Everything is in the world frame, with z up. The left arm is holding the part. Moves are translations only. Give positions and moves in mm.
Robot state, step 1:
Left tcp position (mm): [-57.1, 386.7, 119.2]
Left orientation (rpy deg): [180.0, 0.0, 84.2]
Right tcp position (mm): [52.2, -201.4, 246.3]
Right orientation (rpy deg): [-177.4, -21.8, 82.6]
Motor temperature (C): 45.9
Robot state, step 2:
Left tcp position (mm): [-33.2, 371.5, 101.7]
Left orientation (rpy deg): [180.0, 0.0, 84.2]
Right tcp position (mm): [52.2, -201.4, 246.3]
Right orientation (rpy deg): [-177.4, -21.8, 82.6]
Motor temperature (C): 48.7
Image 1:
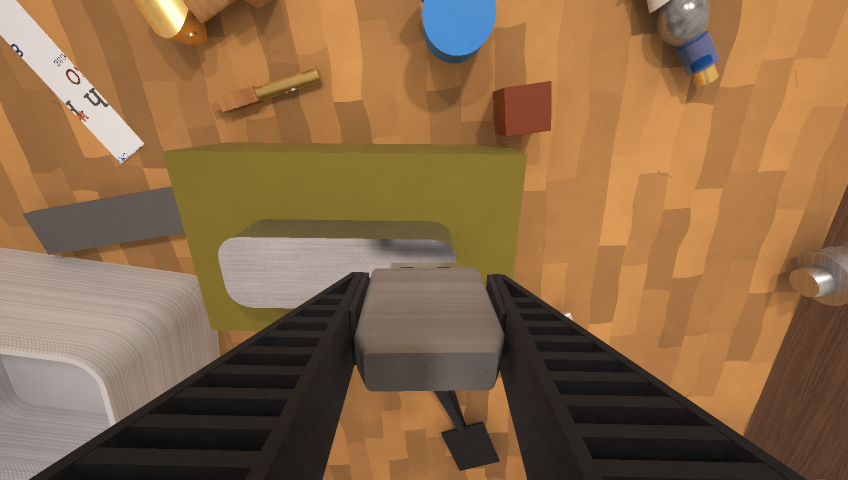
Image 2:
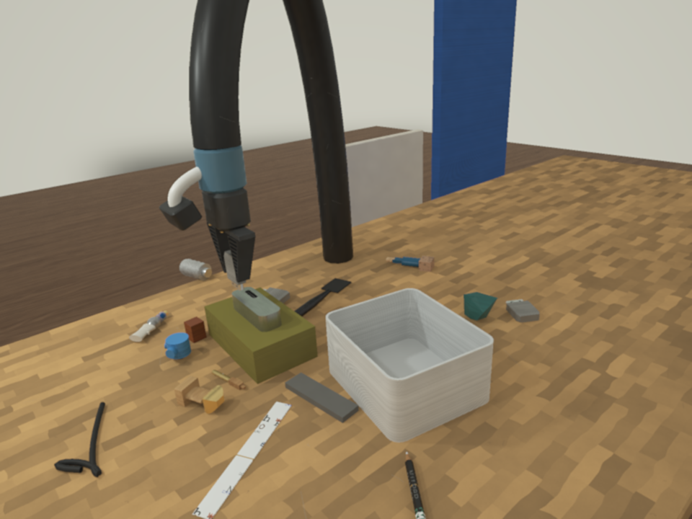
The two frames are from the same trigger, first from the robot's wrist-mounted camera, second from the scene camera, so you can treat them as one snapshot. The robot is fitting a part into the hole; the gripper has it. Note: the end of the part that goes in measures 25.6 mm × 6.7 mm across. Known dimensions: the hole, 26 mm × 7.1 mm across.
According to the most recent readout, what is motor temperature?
48.7 C
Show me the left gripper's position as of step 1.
[-57.1, 386.7, 119.2]
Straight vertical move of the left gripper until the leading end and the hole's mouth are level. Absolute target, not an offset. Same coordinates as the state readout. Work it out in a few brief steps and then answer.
Now at [-33.2, 371.5, 101.7]
Move by [0.0, 0.0, -8.9]
x: -33.2 + 0.0 = -33.2
y: 371.5 + 0.0 = 371.5
z: 101.7 - 8.9 = 92.8
Answer: [-33.2, 371.5, 92.8]
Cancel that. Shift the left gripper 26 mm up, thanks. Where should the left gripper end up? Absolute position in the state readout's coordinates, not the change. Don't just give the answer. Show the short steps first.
Now at [-33.2, 371.5, 101.7]
Move by [0.0, 0.0, 26.0]
x: -33.2 + 0.0 = -33.2
y: 371.5 + 0.0 = 371.5
z: 101.7 + 26.0 = 127.7
Answer: [-33.2, 371.5, 127.7]
